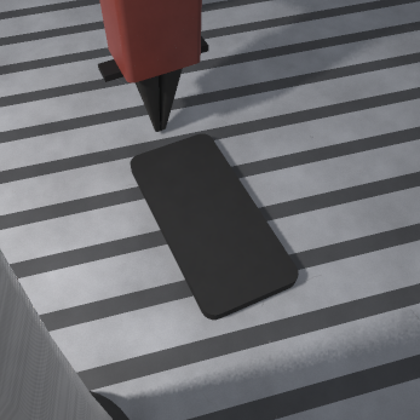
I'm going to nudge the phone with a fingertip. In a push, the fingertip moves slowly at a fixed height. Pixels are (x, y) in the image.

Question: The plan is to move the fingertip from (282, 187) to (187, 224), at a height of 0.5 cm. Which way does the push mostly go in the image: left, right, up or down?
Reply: left

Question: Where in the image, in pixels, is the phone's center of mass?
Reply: (207, 216)

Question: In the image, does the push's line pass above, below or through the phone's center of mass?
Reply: Through it

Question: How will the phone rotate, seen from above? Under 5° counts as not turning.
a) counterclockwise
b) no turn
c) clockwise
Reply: b
